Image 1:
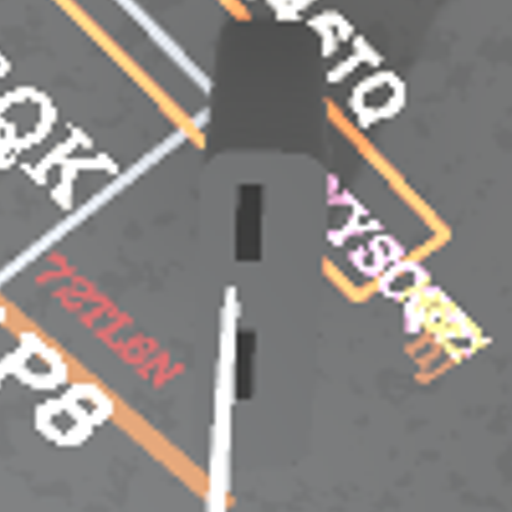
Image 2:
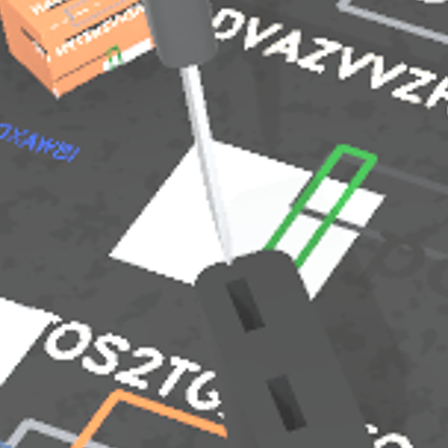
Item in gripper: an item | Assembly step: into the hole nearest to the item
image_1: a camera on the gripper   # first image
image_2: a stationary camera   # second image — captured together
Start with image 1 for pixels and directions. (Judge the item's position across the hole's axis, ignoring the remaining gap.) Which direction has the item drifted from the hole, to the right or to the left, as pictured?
It has drifted to the left.
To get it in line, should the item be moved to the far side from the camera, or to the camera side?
To the camera side, 3.0 mm.
